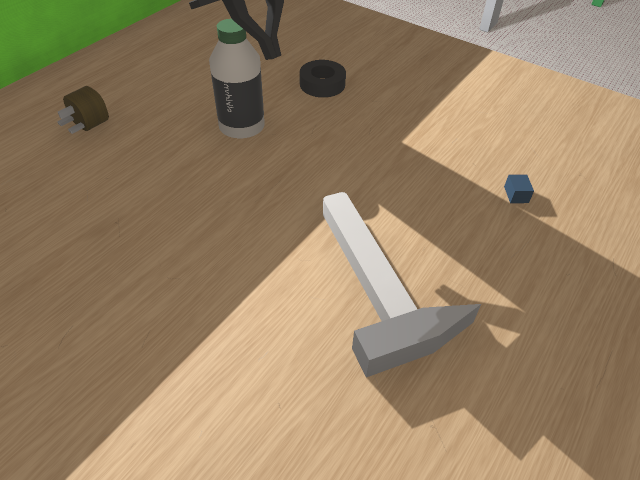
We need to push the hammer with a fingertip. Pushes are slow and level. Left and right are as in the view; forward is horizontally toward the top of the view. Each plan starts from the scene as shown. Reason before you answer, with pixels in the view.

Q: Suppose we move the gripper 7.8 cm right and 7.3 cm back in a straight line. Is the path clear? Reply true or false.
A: Path of the gripper's tip: (273, 57) to (361, 104)
Height above the table: 13.5 cm to 13.5 cm
Nothing is in the way.
Answer: true

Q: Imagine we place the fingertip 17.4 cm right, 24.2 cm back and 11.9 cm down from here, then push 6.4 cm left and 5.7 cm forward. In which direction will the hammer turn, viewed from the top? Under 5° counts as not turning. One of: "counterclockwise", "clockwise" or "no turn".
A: Center of mass: (404, 329)
Path: (478, 352) to (393, 294)
Looking along the push, its line passes 2.1 cm right of the center of mass.
Pushing on the right turns it counterclockwise.
Answer: counterclockwise

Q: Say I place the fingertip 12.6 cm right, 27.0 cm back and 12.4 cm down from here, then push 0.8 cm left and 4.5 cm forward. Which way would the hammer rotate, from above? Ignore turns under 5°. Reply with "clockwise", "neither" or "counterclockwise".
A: Center of mass: (404, 329)
Path: (422, 386) to (406, 336)
Looking along the push, its line passes 0.1 cm right of the center of mass.
That leaves almost no lever to turn it.
Answer: neither
